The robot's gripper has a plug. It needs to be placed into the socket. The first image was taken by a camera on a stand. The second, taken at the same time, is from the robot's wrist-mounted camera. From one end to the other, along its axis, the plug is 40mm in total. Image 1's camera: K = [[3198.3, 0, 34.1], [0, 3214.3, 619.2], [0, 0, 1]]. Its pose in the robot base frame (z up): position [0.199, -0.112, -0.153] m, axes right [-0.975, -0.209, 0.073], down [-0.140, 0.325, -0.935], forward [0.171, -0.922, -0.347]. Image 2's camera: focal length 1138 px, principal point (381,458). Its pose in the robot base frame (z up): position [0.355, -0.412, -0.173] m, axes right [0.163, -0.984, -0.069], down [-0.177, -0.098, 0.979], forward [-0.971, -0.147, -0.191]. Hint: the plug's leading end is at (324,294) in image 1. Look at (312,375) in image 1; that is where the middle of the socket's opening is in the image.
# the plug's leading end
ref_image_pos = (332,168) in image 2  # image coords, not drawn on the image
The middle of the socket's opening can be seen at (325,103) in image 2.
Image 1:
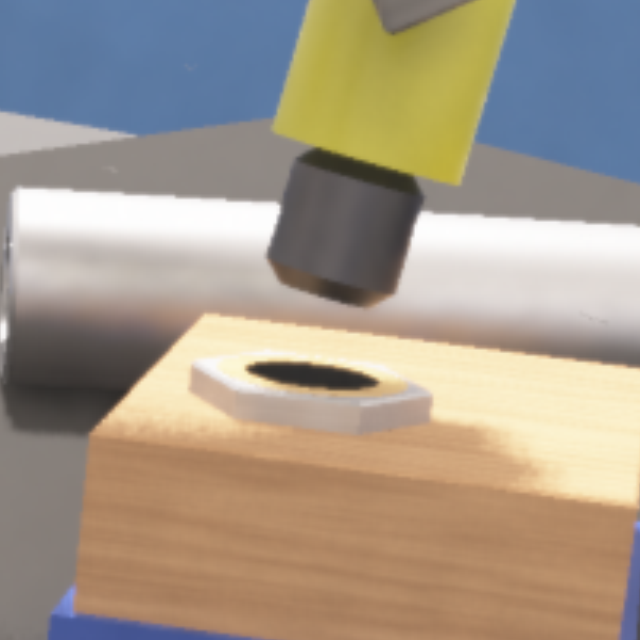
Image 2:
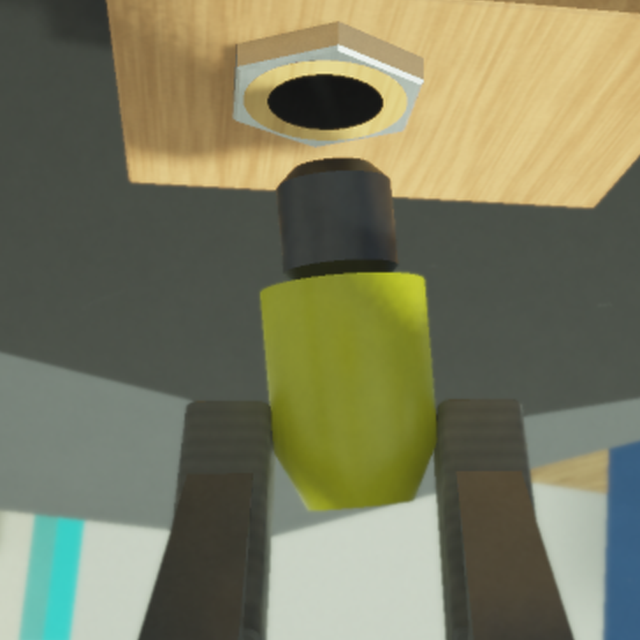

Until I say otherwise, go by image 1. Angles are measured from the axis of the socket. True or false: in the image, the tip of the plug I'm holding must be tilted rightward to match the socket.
True
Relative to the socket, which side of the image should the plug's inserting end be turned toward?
Right
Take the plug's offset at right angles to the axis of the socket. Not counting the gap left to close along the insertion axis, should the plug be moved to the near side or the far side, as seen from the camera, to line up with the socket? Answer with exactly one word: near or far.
near
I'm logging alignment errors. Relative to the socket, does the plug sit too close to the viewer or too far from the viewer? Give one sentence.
It sits too far from the viewer.
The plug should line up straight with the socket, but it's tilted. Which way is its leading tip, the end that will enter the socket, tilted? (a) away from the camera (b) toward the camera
b
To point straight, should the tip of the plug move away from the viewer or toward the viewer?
away
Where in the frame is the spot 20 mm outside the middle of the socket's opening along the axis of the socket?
(335,175)
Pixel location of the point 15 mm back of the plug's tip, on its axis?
(368,148)
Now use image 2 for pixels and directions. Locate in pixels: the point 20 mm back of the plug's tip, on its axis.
(346,338)
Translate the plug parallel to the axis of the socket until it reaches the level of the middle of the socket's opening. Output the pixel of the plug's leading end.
(331,104)
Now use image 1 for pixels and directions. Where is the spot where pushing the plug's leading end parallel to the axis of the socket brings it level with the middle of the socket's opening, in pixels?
(315,374)
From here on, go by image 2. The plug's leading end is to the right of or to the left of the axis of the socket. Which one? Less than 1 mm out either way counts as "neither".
neither
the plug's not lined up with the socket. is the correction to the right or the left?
to the left
